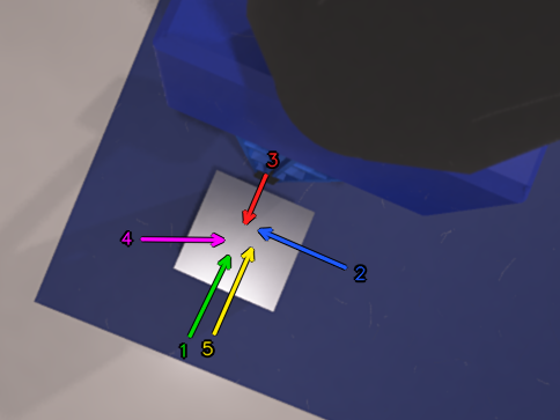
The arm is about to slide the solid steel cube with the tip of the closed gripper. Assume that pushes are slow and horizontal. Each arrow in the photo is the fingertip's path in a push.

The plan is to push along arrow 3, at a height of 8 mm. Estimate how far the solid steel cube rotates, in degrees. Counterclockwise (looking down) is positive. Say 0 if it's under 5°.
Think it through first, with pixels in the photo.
The push goes from (265, 175) to (245, 222).
In the photo, it goes mostly down.
The center of mass is at (239, 240).
The push's line passes through the center of mass.
Pushing down, through the center of mass, slides it with almost no turn.
Answer: 0
